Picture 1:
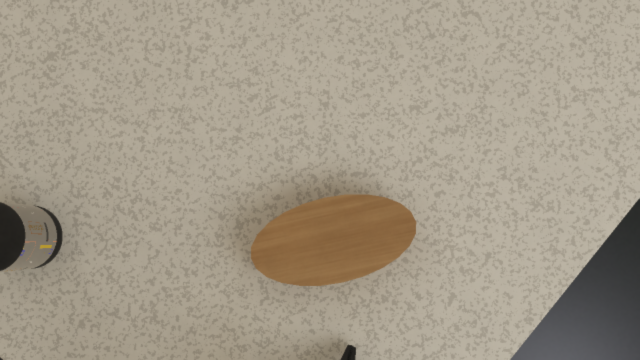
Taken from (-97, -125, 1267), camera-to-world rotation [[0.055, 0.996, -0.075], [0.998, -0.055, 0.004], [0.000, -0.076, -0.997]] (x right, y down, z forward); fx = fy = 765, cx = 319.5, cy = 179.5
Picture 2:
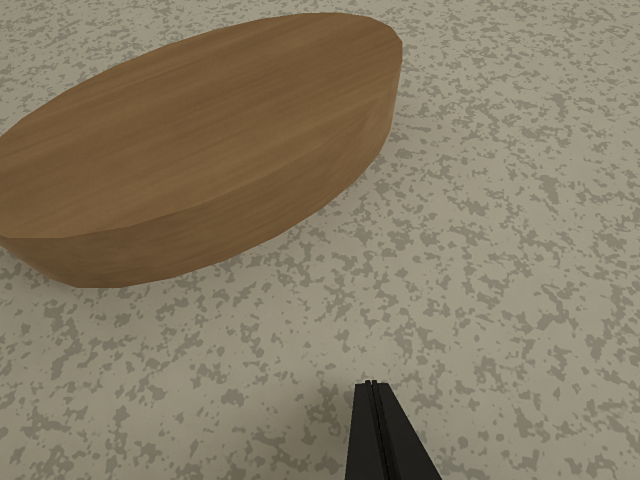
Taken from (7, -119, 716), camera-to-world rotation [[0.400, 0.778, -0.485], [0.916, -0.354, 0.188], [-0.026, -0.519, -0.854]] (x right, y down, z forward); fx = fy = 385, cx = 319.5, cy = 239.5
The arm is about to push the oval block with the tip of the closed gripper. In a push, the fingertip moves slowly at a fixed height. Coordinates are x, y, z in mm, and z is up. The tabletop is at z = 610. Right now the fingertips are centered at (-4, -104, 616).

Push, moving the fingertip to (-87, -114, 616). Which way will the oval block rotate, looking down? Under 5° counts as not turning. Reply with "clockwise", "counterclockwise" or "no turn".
no turn

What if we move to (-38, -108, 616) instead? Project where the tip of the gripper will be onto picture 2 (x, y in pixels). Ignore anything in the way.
(303, 284)

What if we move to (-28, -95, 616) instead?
(359, 298)

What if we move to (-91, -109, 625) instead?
(237, 140)

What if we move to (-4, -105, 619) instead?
(367, 397)

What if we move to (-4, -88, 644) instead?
(458, 336)
